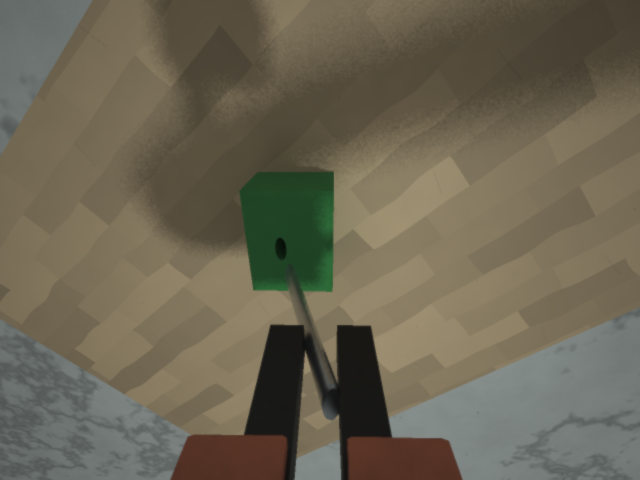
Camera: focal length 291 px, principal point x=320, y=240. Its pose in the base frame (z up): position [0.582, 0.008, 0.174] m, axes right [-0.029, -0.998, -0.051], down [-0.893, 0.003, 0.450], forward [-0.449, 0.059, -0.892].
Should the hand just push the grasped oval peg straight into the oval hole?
Not yet. Swing the grasped oval peg's tail end 14.0 degrees left and 11.3 degrees farther from the camera, pivoting on its tip. Move the grasped oval peg 9 mm left and 8 mm closer to the camera. Then push it straight in.

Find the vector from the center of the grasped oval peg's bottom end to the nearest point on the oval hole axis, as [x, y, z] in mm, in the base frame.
[10.4, 5.4, 0.0]

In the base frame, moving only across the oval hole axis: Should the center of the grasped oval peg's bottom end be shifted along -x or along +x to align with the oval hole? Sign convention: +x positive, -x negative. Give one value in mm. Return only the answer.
10

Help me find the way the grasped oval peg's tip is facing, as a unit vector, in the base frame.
[-0.10, 0.29, -0.95]
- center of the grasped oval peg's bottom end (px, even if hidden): x=290, y=275
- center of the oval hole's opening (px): x=280, y=249
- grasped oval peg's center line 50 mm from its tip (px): x=310, y=337
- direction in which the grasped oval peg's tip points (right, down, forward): [-0.24, -0.34, 0.91]
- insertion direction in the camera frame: [0.05, -0.45, 0.89]
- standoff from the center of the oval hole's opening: 9 mm
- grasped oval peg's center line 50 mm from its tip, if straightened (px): x=270, y=352
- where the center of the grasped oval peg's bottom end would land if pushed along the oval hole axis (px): x=292, y=266
